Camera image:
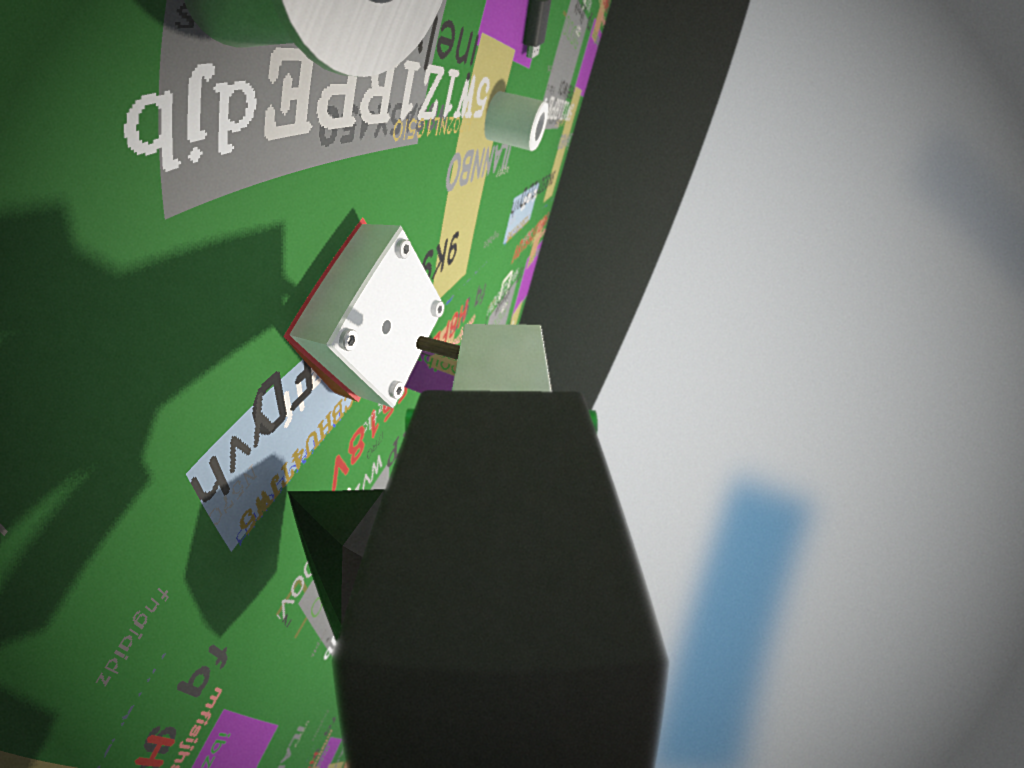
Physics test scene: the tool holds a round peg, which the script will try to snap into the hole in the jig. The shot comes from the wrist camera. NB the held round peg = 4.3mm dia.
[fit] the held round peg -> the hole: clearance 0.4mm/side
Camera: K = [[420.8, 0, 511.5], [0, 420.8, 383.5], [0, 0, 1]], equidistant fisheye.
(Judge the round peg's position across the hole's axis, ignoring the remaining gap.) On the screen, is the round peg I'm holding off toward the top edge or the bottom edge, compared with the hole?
bottom
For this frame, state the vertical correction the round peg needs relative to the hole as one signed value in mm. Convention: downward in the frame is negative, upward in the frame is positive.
+2 mm
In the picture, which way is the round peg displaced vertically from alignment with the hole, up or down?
Down
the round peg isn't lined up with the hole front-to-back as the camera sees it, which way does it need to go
back, away from the camera
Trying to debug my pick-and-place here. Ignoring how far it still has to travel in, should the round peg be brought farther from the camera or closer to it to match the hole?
Farther
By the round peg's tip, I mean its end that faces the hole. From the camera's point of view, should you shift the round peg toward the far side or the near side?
The far side
